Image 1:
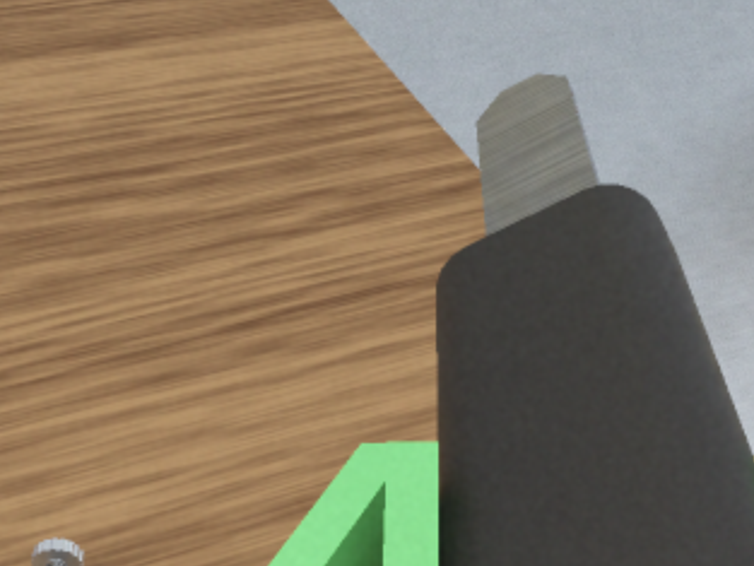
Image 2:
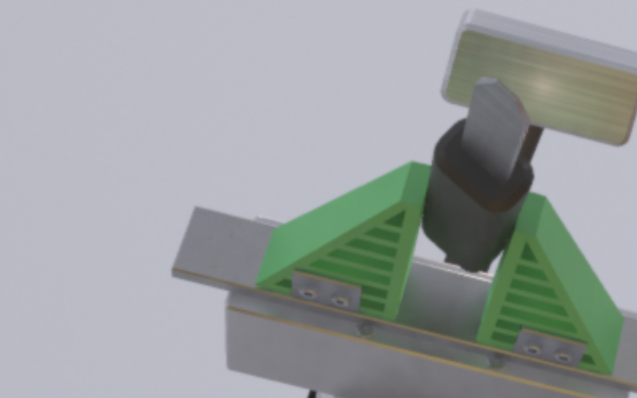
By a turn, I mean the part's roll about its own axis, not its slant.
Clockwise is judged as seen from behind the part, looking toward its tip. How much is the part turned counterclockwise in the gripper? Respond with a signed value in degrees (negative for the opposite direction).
27

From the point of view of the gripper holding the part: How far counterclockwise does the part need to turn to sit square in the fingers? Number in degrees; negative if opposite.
-27

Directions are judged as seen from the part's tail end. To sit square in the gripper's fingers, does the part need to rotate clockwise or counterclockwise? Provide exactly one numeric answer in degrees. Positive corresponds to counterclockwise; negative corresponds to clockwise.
-27

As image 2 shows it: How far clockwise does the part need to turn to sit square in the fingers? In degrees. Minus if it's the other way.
-27
